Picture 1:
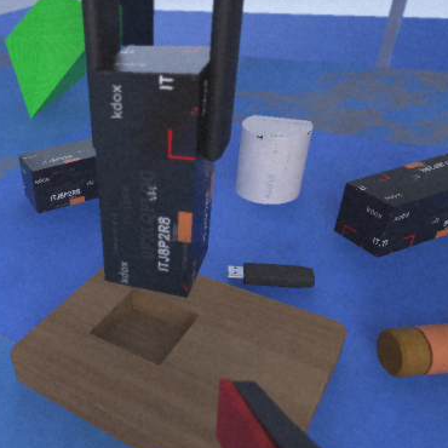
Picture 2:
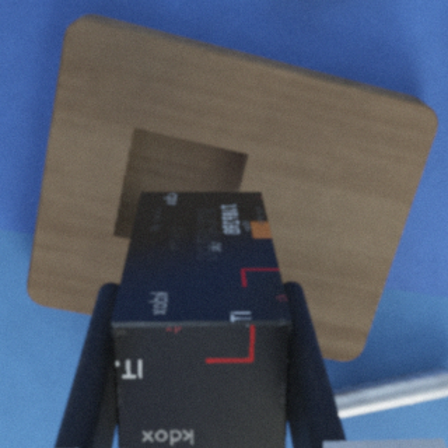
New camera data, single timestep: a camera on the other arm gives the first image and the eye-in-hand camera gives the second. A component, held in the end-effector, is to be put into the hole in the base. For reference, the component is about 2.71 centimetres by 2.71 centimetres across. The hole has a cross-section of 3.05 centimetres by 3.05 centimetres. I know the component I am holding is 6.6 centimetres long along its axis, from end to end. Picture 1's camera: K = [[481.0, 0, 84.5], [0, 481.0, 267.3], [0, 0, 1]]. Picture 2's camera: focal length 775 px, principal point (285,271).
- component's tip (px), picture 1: (157,266)
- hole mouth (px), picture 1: (144,323)
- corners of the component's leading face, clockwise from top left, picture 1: (134,239), (205,251), (186,297), (107,281)
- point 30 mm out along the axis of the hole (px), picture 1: (143,259)
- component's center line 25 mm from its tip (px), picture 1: (158,199)
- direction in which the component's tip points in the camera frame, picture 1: [0.08, 0.80, 0.59]
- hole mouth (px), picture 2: (179,195)
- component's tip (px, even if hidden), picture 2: (202,246)
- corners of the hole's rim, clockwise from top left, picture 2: (133,127), (248,154), (222,258), (112,235)
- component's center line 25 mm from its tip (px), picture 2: (202,291)
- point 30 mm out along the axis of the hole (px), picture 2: (176,235)
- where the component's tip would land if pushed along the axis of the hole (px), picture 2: (201,205)
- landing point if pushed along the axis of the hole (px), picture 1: (157,332)
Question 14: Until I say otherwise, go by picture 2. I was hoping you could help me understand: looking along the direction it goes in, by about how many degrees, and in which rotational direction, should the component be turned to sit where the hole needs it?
12.7° clockwise
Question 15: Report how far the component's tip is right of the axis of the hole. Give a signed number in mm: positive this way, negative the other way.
5.9
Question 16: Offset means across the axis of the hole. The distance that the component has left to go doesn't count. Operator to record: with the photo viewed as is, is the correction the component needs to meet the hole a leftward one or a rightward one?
Leftward
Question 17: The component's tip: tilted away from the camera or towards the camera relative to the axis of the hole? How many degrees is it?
0.0°
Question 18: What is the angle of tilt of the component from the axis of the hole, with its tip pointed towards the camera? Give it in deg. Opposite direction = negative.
0.0
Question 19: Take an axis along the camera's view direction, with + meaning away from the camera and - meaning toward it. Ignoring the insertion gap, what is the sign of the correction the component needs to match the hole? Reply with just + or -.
-
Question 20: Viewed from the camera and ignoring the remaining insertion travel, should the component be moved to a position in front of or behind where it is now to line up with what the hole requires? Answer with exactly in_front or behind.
in_front
